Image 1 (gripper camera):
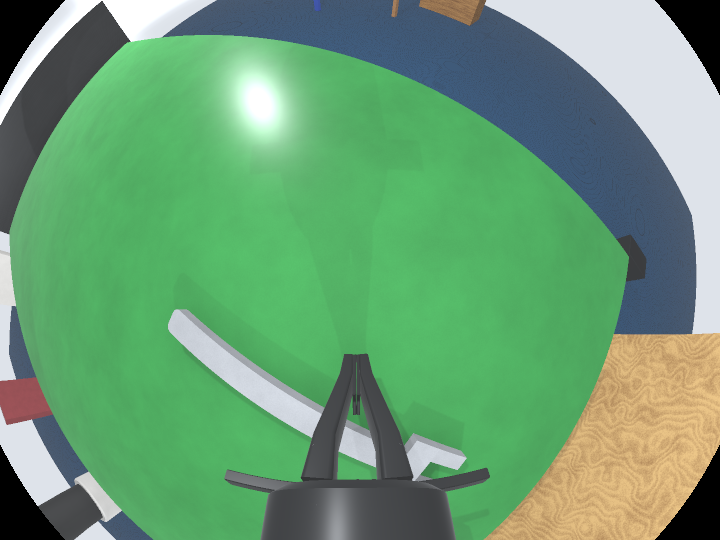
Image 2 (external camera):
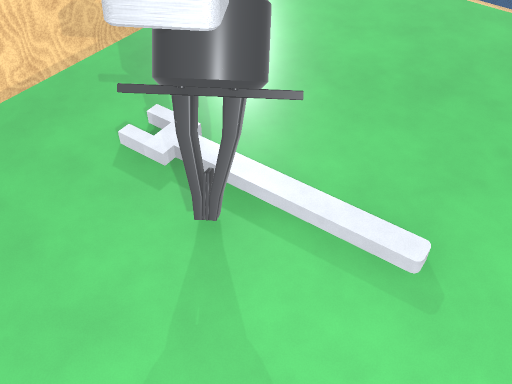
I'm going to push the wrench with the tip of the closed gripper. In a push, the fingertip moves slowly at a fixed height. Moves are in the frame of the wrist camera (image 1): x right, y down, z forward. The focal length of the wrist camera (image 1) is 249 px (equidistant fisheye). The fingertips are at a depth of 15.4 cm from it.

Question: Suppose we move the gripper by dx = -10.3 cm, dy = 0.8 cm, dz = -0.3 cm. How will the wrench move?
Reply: It slides, and turns counterclockwise by about 15° (seen from above).

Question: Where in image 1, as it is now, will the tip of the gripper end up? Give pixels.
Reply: [215, 366]

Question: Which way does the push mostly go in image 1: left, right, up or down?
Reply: left

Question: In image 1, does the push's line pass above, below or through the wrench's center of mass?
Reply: Above it
